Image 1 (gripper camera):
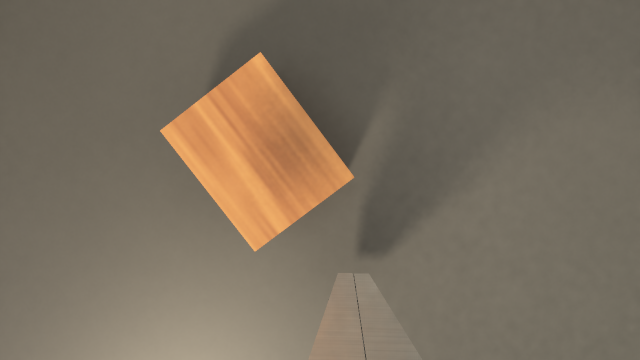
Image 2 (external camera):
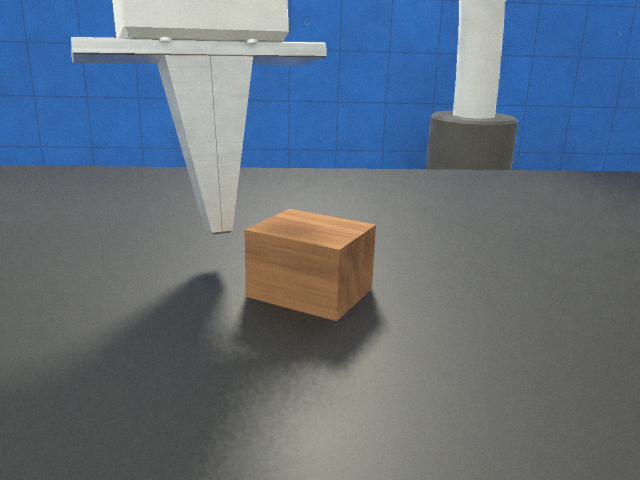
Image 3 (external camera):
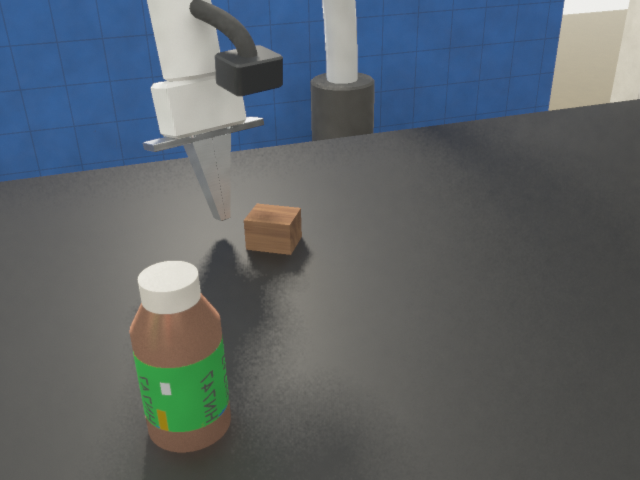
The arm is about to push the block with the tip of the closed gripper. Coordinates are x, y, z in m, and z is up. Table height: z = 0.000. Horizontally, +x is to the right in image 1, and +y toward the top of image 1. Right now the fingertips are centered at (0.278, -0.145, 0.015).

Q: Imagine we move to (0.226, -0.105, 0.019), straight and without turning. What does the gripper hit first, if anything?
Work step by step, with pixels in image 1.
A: Path of the gripper's tip: (352, 293) to (164, 160)
Height above the table: 0.015 m to 0.019 m
After 0.022 m, a finger hits the block at (266, 240).
Answer: The block

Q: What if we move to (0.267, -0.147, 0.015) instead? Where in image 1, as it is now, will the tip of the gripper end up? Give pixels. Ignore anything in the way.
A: (317, 300)

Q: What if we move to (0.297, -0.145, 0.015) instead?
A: (418, 293)

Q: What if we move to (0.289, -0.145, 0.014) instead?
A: (389, 291)

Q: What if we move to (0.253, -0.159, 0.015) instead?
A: (267, 338)
